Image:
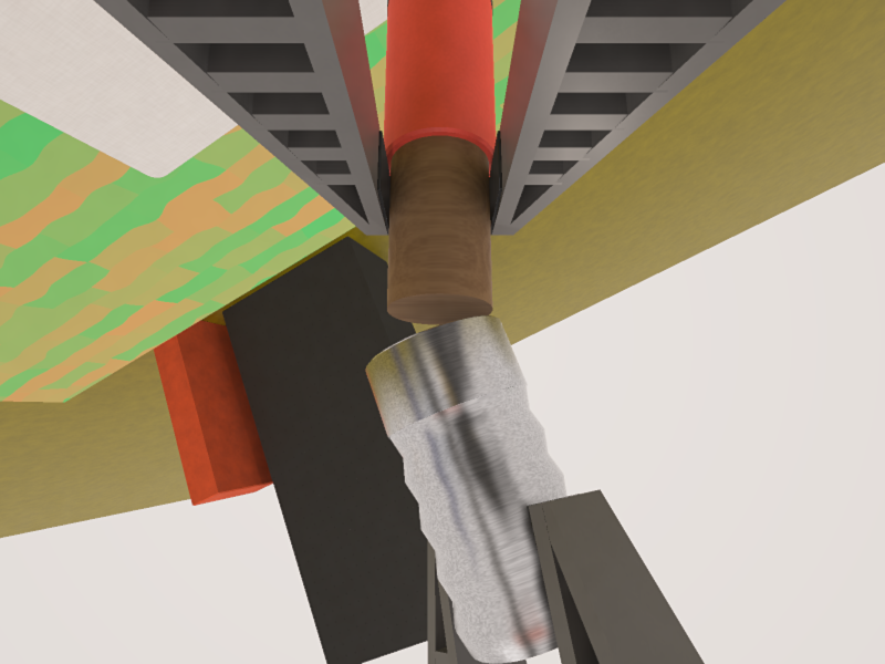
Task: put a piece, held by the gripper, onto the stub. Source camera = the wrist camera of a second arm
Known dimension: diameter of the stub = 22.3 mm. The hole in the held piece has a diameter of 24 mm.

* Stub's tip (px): [439, 310]
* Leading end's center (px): [433, 346]
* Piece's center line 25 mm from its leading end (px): [476, 459]
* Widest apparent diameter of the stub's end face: 106 px
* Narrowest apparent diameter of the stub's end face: 31 px
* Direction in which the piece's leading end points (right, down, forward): [-0.35, -0.91, 0.24]
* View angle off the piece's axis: 77 degrees
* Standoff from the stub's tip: 7.0 mm
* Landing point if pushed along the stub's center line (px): [433, 315]
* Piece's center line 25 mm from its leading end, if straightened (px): [433, 467]

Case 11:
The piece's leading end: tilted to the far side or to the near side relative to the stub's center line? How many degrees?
Far side, 1 degree

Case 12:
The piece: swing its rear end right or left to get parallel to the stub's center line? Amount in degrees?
Left, 20 degrees

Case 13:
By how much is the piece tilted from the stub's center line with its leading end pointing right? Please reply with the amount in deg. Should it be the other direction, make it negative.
-20

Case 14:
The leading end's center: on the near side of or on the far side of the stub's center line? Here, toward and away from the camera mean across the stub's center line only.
Far side

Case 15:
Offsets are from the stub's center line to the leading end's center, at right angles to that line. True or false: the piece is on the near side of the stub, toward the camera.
False
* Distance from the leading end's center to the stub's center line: 3.4 mm
